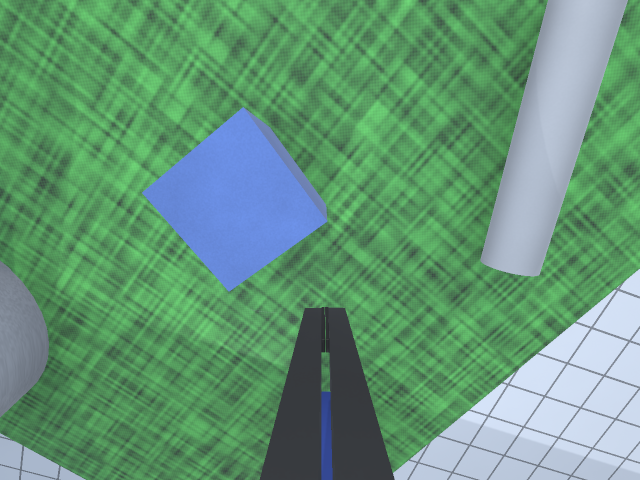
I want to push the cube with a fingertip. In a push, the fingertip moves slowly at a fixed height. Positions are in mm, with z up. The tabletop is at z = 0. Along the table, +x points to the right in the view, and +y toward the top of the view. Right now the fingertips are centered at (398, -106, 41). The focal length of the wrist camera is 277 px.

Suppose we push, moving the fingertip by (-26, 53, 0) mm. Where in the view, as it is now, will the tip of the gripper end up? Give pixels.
(256, 184)

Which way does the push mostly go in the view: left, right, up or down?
up

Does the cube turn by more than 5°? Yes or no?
Yes
